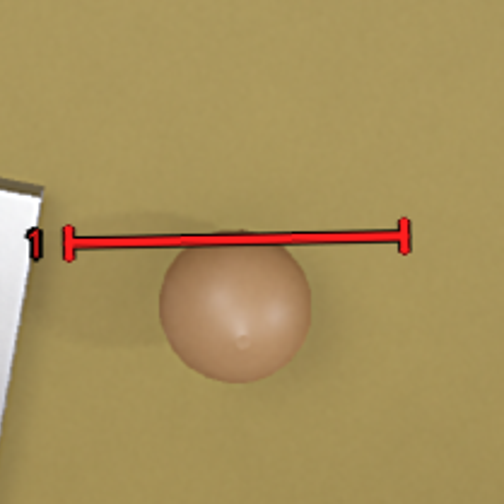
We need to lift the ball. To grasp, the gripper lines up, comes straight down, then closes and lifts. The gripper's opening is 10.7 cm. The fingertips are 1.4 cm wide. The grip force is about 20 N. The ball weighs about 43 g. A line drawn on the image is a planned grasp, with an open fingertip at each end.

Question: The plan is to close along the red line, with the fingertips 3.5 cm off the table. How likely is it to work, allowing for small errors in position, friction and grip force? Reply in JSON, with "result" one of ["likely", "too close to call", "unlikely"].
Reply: {"result": "unlikely"}
